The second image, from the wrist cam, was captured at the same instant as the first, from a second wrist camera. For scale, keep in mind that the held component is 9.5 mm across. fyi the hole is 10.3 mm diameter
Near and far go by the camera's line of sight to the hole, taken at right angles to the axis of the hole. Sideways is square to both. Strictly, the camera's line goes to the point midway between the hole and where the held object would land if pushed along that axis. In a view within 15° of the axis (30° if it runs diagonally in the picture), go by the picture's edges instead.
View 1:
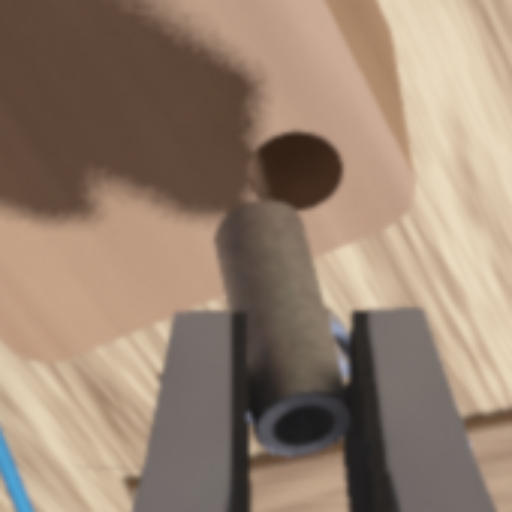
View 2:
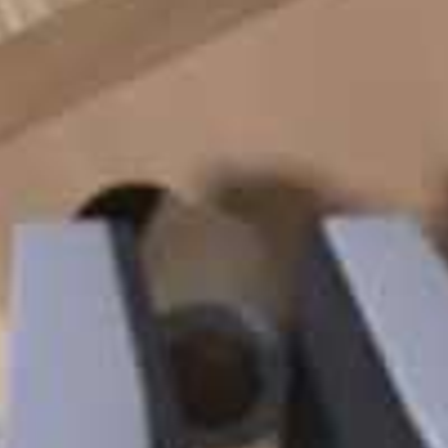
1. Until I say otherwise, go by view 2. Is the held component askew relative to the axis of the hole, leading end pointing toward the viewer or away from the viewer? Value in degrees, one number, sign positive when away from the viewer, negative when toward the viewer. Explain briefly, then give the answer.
If it were straight, the held component would be seen about 21° from end-on
It's seen about 13° from end-on
Its rear end leans 21 - 13 = 8° toward the viewer, so its leading end points away from the viewer
Answer: 8

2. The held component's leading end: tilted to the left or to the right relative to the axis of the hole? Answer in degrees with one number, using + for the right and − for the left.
5

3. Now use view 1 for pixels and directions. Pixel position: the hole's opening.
(295, 172)

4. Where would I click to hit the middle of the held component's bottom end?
(259, 235)

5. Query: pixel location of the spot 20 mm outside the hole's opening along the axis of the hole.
(303, 292)

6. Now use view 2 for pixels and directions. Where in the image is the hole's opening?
(134, 248)

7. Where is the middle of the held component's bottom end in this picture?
(209, 279)

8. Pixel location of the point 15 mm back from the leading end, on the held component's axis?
(209, 333)

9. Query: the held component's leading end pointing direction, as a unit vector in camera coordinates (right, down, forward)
[0.19, -0.24, 0.95]

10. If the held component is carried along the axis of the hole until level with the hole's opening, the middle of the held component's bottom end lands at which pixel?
(190, 235)

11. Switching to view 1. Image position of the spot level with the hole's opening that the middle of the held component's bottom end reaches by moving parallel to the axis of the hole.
(257, 180)

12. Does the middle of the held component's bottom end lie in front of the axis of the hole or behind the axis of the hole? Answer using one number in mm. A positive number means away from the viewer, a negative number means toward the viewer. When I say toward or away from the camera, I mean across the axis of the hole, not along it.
0.7
